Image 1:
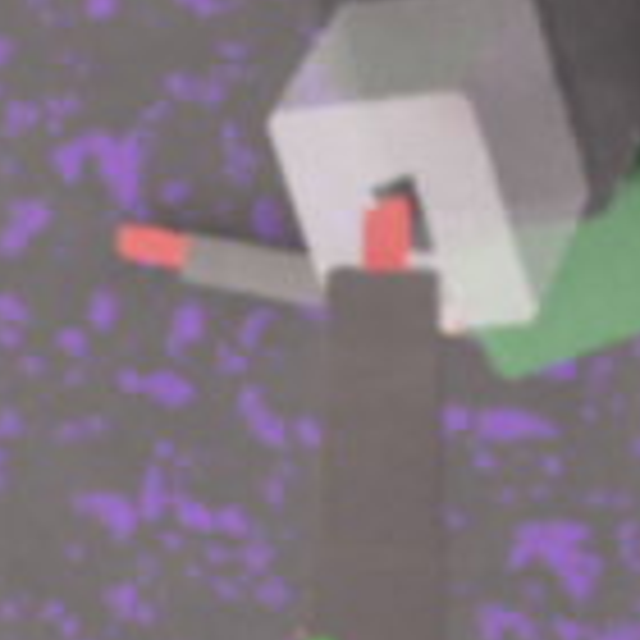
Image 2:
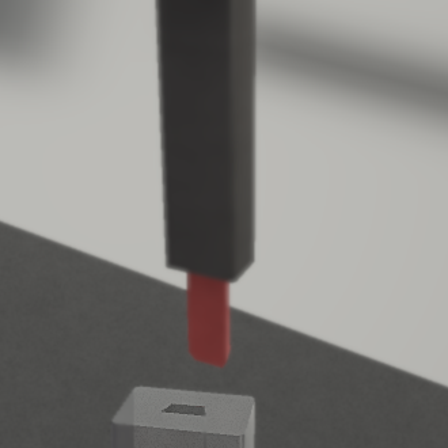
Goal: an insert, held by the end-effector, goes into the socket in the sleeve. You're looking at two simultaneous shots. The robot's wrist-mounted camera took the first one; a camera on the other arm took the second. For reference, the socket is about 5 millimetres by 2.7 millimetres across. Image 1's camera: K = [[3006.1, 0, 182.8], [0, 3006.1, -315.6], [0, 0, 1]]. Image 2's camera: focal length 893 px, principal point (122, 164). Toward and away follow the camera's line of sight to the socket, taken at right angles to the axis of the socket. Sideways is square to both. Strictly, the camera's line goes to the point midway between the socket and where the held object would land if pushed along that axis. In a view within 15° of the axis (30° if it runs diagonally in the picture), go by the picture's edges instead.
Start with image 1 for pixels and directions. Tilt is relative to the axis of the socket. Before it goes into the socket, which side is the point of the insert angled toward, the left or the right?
It's angled toward the left.
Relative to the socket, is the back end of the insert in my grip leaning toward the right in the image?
Yes
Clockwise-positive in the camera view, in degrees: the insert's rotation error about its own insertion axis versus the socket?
17°
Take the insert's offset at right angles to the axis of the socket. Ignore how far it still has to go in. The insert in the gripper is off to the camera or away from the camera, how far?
To the camera, 3 mm.
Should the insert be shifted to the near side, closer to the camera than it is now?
No
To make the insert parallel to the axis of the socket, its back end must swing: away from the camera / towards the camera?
Away
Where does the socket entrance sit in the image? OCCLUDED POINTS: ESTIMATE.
(401, 217)
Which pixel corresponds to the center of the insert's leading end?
(383, 227)
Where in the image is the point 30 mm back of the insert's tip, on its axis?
(377, 568)
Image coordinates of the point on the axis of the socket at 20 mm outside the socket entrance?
(282, 440)
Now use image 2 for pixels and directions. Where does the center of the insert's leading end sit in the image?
(211, 359)
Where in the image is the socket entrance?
(185, 409)
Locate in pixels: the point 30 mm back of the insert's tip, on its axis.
(207, 83)
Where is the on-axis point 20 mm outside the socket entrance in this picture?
(187, 225)
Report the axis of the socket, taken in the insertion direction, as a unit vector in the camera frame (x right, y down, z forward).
[0.00, 1.00, 0.10]
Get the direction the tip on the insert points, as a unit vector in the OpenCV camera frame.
[0.05, 0.92, 0.38]
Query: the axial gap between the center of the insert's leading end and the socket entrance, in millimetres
6 mm
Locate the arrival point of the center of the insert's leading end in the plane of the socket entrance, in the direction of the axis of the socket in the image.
(211, 418)
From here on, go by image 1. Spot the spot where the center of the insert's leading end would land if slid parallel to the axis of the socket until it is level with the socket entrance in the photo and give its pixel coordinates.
(418, 163)
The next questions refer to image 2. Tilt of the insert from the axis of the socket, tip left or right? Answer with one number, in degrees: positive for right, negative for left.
2
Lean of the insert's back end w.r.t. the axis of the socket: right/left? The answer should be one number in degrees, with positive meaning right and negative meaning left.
-2
